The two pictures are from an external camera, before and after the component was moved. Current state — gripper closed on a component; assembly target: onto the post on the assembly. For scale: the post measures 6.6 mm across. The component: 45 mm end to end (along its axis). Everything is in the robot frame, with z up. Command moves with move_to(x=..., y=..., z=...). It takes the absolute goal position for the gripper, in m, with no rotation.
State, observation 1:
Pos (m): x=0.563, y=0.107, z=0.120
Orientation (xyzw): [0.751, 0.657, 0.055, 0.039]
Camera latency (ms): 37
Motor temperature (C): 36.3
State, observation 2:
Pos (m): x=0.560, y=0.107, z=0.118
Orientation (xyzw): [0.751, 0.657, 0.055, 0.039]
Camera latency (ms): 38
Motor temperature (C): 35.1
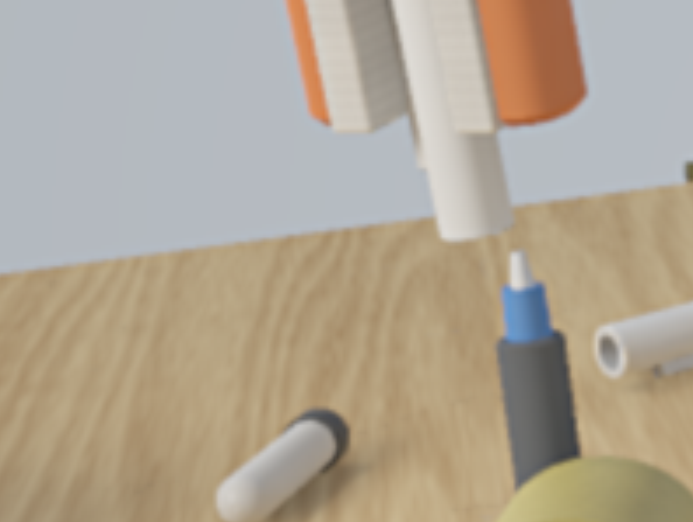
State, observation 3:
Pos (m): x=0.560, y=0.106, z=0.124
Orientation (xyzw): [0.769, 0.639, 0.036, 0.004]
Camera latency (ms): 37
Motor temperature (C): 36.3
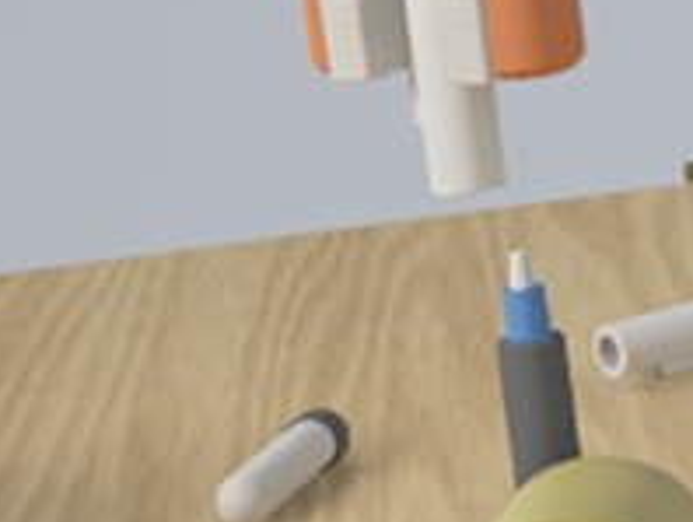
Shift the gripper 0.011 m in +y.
move_to(x=0.560, y=0.117, z=0.124)
